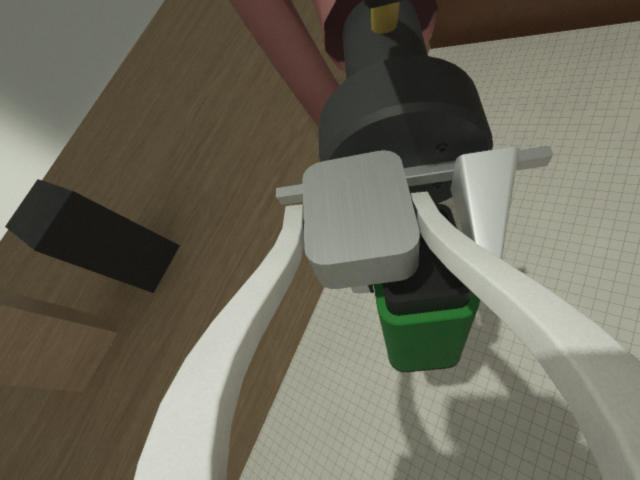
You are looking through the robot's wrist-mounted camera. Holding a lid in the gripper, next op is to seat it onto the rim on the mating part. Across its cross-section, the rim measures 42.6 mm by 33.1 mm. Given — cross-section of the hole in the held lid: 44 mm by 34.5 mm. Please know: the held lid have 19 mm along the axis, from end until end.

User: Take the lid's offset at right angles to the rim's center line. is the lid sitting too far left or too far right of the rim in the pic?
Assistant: too far left
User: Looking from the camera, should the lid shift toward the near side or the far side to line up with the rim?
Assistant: Near side
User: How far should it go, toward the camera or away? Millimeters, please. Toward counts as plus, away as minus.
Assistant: +6.7 mm
